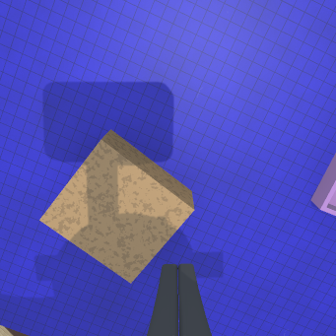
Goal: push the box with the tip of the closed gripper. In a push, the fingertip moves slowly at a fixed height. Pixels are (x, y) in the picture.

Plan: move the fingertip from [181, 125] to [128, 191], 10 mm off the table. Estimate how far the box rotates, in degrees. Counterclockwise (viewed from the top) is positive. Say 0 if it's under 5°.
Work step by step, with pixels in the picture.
In the picture, it goes mostly down.
The center of mass is at [120, 204]. Projected to the push's height, it's at [122, 199].
The push's line passes through the center of mass.
Pushing down, through the center of mass, slides it with almost no turn.
Answer: 0
